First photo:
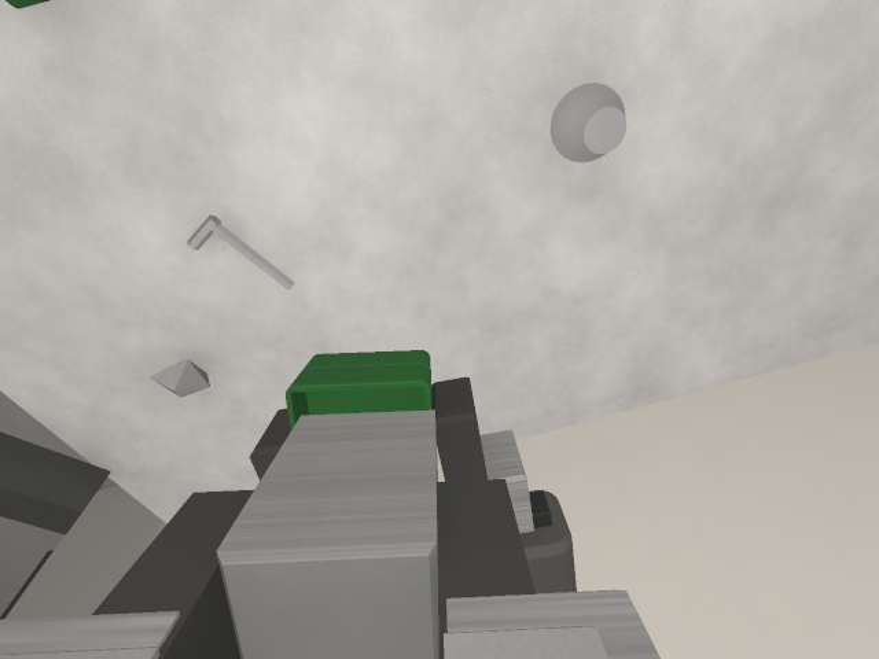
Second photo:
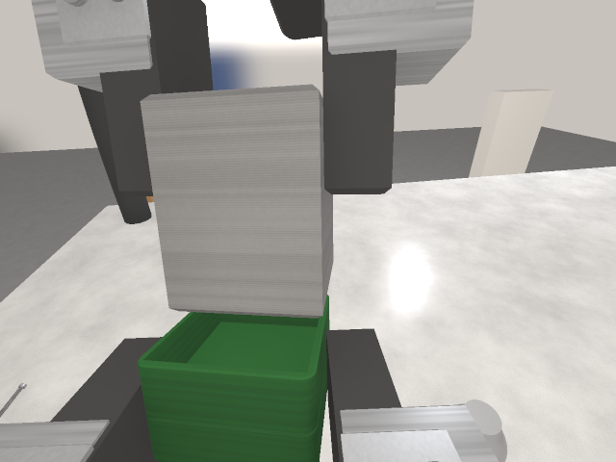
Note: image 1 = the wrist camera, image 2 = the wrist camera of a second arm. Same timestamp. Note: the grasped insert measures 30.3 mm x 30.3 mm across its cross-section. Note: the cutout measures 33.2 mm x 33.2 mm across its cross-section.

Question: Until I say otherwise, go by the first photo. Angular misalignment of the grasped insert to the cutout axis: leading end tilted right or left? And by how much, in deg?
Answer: 0°

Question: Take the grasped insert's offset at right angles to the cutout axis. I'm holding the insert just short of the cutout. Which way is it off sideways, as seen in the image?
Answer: Right.

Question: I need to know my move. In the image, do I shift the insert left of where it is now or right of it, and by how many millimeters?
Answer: Left of it, 4 mm

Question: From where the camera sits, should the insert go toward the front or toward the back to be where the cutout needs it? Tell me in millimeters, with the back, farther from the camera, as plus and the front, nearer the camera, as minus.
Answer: +2 mm

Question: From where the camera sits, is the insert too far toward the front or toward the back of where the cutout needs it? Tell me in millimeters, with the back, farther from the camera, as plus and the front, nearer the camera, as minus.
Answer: -2 mm
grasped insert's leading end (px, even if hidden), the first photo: [374, 467]
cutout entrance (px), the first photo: [362, 447]
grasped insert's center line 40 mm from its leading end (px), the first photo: [337, 634]
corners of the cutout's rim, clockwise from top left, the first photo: [290, 392], [423, 386], [429, 498], [306, 503]
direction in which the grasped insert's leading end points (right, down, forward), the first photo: [-0.02, -0.28, 0.96]
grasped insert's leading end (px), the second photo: [266, 285]
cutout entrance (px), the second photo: [251, 320]
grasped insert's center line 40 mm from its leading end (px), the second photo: [255, 107]
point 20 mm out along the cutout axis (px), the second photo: [245, 242]
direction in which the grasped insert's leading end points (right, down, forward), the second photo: [0.02, 0.98, 0.21]
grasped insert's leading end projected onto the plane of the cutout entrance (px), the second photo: [268, 320]
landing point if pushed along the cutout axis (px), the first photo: [379, 445]
